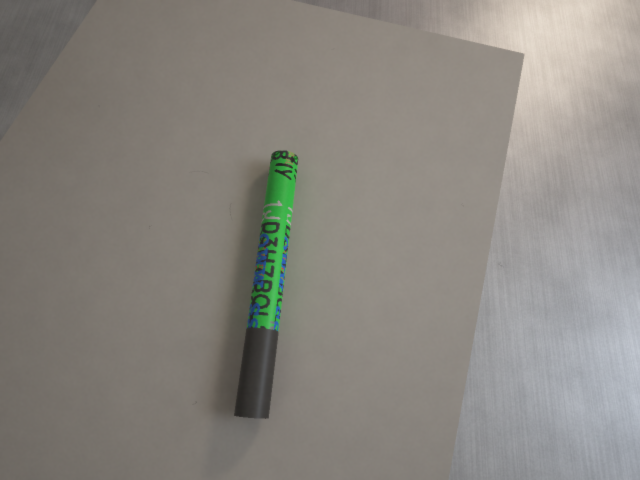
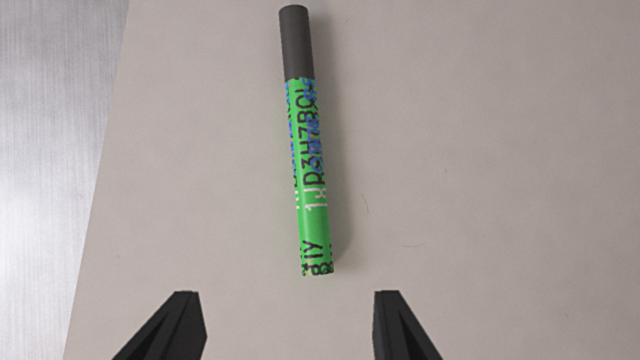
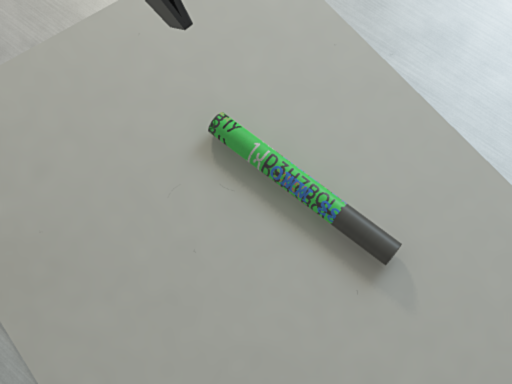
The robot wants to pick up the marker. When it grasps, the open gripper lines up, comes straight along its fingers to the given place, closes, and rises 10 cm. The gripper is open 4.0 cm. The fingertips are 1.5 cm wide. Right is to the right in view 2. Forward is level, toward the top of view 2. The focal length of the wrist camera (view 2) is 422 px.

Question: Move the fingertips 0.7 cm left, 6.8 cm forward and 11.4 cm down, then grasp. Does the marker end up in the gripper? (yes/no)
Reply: yes
